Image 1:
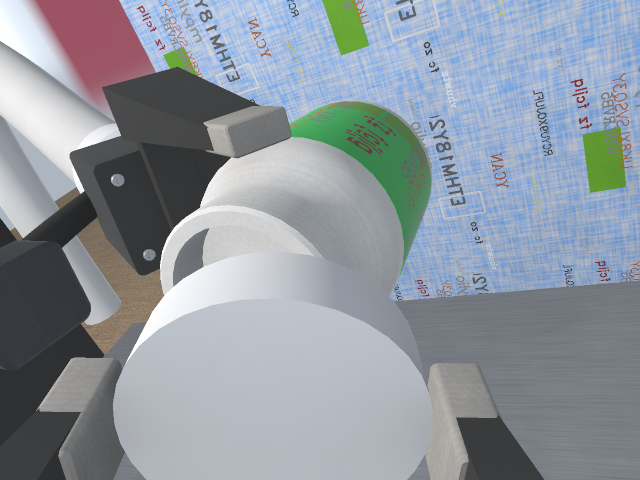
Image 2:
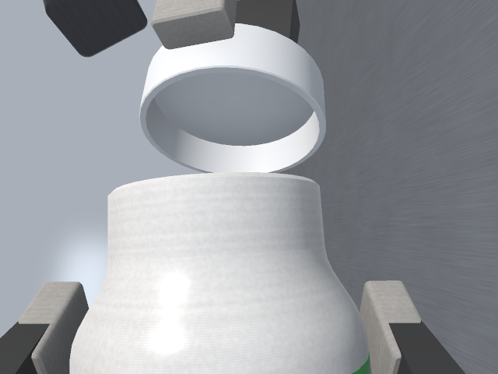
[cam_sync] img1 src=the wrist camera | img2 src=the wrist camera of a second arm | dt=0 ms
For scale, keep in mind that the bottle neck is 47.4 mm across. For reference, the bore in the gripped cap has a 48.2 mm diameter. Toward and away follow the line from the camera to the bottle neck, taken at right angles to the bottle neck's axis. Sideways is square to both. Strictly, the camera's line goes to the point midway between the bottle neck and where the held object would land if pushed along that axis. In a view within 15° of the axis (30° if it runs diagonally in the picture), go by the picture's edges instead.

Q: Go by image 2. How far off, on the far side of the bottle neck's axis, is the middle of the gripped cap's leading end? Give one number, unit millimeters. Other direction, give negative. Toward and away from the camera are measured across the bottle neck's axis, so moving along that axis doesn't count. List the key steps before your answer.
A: Image 2: leading end at (232, 133), bottle neck at (216, 191)
Image 1: leading end at (280, 371), bottle neck at (245, 302)
Let g be the gap along the axis, d the offset away from image 2's camera, and s the offset to the right in image 2
s ≈ 4.9 mm
In image 2 it looks 16.0 mm out along the axis: 0.99 g - 0.14 d = 16.0
In image 1 it looks 13.5 mm across the axis (right is positive): 0.6 d + 0.8 s = 13.5
Solving: g = 18.4 mm, d = 16.0 mm
Final answer: +16.0

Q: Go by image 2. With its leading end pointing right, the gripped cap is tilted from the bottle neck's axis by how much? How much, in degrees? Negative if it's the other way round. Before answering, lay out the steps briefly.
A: Leading end at (232, 133)
10 mm back along its center line: (234, 105)
If it were straight, that would be at (231, 100)
The difference has a component of 3.9 px right
At about 3.44 px/mm, that's 3.9 / 3.44 = 1.1 mm
Its back end leans asin(1.1 / 10) = 6° that way, so its leading end points left
Final answer: -6

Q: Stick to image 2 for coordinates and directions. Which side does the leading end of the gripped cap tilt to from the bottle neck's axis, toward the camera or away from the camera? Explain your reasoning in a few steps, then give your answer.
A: Leading end at (232, 133)
10 mm back along its center line: (234, 105)
If it were straight, that would be at (231, 100)
The difference has a component of 4.0 px away from the camera
At about 1.29 px/mm, that's 4.0 / 1.29 = 3.1 mm
Its back end leans asin(3.1 / 10) = 18° that way, so its leading end points toward the camera
Final answer: Toward
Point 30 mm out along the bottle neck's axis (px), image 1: (168, 390)
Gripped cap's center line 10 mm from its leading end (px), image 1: (276, 412)
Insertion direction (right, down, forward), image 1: [0.33, -0.41, 0.85]
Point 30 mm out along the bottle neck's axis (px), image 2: (210, 70)
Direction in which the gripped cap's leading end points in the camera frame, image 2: [-0.04, 0.89, -0.46]
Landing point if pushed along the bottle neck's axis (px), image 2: (236, 199)
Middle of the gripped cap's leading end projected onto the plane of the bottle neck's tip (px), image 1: (313, 317)
